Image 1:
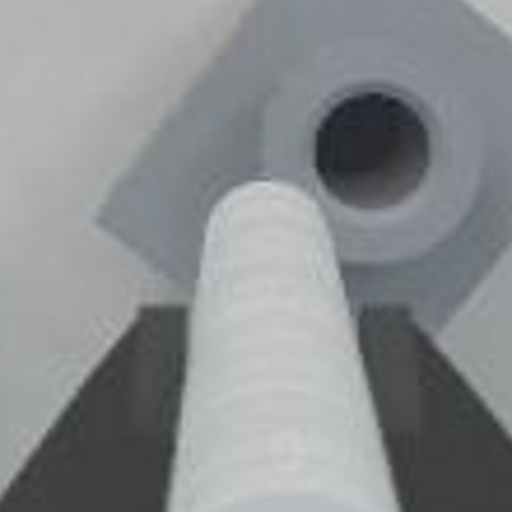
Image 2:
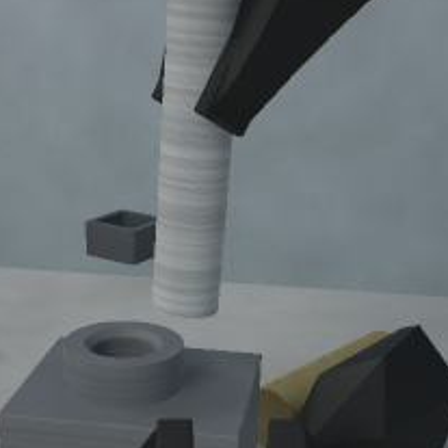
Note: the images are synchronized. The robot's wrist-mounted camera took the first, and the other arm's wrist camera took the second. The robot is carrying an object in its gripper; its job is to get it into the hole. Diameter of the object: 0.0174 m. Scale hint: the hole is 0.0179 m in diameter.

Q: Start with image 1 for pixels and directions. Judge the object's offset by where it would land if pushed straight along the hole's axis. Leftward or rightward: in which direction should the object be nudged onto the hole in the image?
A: Rightward

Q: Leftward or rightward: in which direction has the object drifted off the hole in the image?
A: Leftward

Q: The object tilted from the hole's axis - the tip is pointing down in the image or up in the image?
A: up

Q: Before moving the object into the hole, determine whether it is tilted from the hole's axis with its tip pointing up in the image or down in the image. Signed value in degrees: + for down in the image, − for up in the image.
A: -3

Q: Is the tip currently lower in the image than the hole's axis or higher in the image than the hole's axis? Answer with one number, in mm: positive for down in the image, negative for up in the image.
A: 10.5

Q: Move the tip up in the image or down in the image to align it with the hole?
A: up
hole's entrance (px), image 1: (373, 154)
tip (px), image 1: (266, 241)
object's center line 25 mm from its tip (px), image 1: (269, 291)
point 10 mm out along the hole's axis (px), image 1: (381, 163)
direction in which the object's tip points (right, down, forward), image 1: [0.01, -0.27, 0.96]
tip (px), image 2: (185, 307)
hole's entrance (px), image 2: (123, 342)
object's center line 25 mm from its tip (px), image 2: (191, 213)
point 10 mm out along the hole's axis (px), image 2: (123, 308)
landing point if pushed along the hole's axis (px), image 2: (184, 357)
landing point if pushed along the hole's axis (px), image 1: (264, 223)
